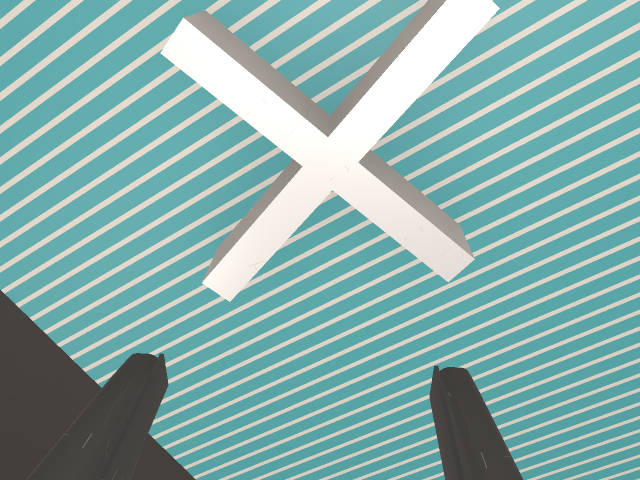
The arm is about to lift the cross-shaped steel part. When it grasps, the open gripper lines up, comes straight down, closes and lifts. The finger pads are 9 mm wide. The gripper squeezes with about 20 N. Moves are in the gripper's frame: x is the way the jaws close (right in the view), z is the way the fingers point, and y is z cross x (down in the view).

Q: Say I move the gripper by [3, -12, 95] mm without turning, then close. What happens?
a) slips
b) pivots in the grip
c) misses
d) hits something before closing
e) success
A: c

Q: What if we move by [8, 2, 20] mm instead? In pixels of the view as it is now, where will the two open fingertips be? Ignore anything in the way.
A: [220, 326] and [450, 335]

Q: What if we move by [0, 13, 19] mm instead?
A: [193, 359] and [415, 369]

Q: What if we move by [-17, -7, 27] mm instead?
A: [129, 278] and [354, 287]

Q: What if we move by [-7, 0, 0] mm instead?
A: [136, 367] and [400, 379]

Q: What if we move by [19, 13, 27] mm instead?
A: [265, 341] and [479, 350]

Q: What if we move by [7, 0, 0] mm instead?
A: [198, 370] and [464, 382]
